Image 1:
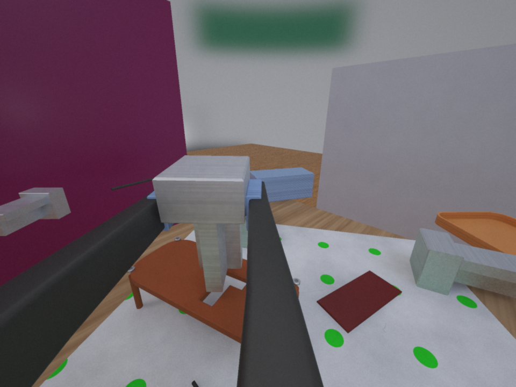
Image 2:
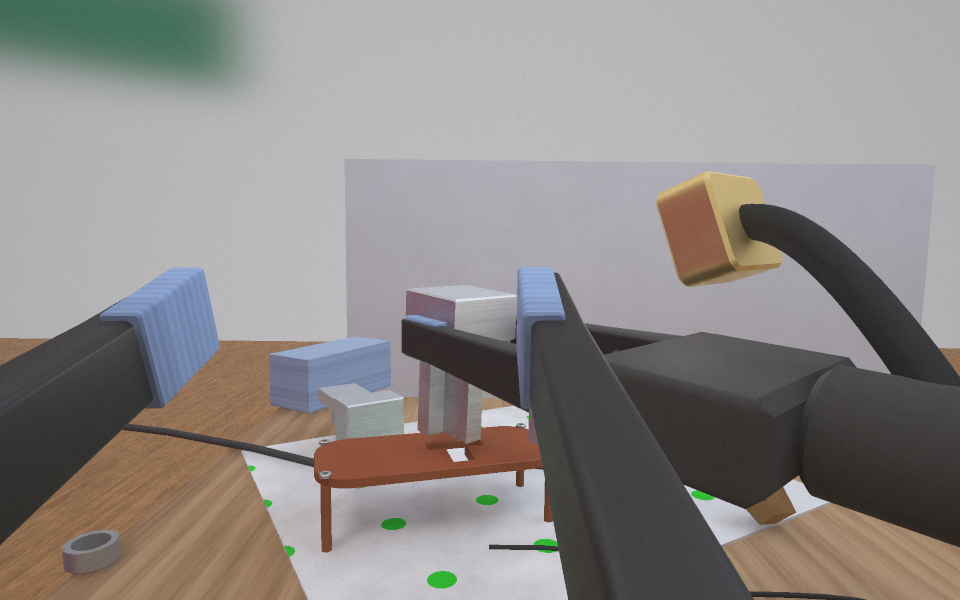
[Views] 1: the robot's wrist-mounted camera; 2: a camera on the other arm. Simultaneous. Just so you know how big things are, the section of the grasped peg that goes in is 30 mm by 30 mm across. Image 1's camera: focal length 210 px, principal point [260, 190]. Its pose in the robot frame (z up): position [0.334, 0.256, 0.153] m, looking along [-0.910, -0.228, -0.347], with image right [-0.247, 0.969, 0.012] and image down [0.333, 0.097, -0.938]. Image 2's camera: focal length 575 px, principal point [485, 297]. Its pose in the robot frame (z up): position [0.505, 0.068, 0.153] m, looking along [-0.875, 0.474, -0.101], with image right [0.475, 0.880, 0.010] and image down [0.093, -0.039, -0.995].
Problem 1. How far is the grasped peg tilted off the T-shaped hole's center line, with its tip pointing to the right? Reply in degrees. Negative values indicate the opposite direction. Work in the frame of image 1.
+1
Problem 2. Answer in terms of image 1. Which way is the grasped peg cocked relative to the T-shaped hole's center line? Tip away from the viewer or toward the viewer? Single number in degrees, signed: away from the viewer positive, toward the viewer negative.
+3
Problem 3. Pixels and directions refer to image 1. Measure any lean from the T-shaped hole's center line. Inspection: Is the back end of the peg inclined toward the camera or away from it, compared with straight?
The back end is inclined 3° toward the camera.
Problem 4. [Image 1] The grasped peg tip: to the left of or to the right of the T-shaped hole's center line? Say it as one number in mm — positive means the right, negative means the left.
+0.1
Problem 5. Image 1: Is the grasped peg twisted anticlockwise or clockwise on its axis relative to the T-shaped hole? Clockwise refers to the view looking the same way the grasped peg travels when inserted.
Anticlockwise
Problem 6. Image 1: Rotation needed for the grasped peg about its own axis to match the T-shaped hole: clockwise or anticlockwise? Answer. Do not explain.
Clockwise
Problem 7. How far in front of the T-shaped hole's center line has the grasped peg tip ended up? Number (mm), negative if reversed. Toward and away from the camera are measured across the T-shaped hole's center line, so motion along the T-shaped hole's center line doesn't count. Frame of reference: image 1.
-1.4
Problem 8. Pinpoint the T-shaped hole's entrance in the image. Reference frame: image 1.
[219, 285]
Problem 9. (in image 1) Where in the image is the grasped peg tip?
[219, 274]
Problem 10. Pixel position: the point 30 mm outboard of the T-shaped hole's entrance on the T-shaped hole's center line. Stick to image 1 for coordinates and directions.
[217, 250]
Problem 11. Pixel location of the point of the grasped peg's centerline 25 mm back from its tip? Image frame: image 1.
[216, 245]
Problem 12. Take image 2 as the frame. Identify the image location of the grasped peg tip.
[455, 434]
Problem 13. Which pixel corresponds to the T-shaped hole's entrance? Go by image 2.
[457, 449]
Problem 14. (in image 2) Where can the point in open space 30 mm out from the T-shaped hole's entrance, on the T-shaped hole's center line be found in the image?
[457, 396]
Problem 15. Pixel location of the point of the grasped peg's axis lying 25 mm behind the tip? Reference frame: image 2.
[457, 390]
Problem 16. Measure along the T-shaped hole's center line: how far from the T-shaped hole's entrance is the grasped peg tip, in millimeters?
8.5 mm
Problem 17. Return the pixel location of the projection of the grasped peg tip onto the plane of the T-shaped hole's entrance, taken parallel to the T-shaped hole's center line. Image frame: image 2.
[455, 449]
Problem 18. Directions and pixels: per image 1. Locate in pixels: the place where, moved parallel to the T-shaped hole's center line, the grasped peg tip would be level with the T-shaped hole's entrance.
[219, 284]
